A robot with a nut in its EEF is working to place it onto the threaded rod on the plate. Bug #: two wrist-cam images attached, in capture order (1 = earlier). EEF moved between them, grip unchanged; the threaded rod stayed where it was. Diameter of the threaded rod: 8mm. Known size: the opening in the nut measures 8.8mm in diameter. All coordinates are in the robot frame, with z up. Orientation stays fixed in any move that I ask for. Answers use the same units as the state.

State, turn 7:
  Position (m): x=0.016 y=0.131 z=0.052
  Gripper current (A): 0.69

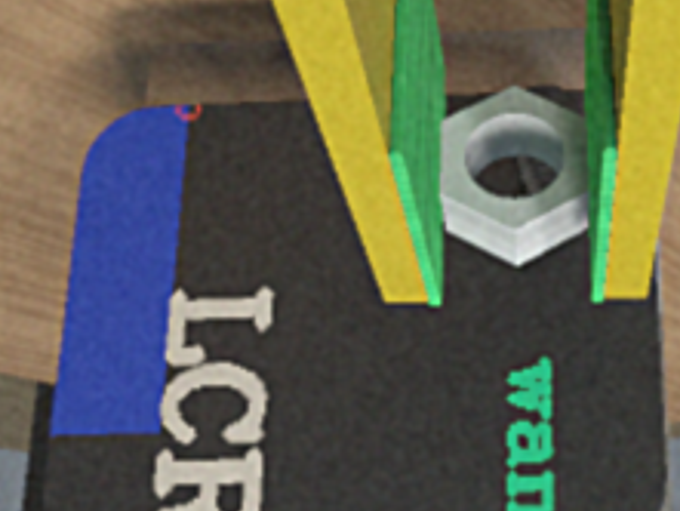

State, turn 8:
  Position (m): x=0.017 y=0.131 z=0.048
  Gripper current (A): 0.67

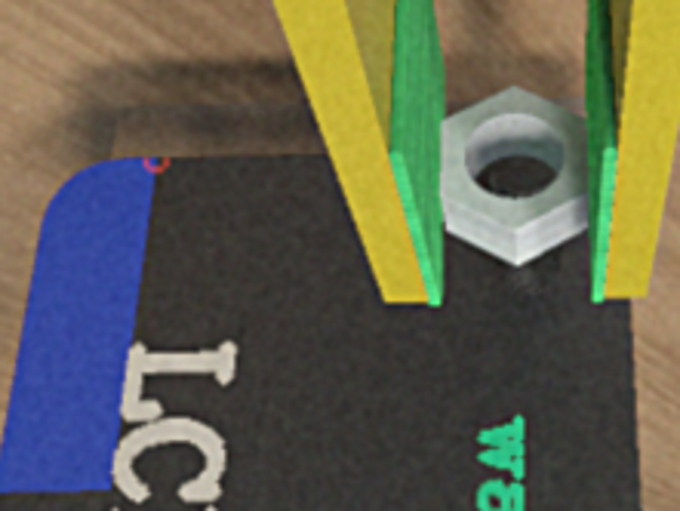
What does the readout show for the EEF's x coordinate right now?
0.017 m
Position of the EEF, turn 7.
x=0.016 y=0.131 z=0.052
